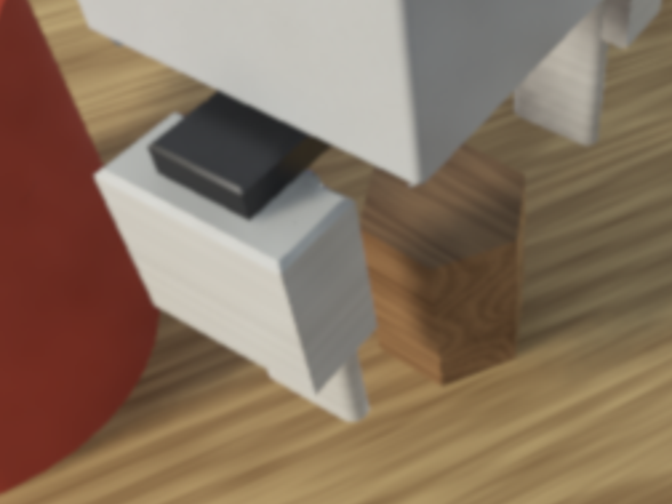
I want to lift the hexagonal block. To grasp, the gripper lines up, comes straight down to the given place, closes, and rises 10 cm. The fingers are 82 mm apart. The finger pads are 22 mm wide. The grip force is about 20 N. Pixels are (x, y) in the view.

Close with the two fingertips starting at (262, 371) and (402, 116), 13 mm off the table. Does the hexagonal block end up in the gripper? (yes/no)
no
